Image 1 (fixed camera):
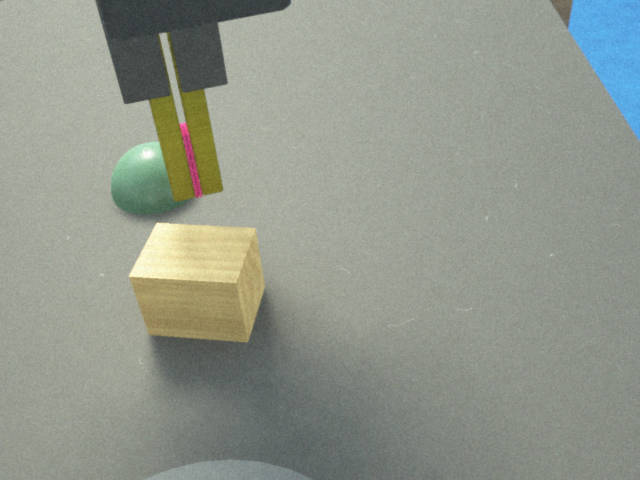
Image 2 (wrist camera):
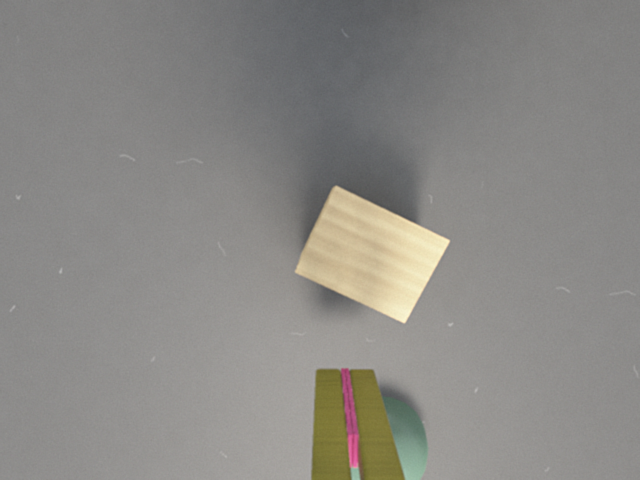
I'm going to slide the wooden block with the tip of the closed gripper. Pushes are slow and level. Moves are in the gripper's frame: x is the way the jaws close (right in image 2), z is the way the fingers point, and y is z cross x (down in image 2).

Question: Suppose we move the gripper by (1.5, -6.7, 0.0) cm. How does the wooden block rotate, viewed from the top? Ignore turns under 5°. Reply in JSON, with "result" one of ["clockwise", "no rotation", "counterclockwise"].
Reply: {"result": "counterclockwise"}

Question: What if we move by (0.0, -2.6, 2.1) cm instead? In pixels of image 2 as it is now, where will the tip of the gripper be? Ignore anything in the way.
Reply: (342, 309)

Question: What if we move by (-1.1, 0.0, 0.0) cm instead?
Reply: (320, 380)

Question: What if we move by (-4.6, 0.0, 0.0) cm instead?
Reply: (243, 379)

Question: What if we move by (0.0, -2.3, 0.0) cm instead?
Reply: (345, 332)

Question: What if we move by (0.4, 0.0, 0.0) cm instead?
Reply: (353, 380)

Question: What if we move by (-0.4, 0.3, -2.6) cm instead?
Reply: (337, 431)
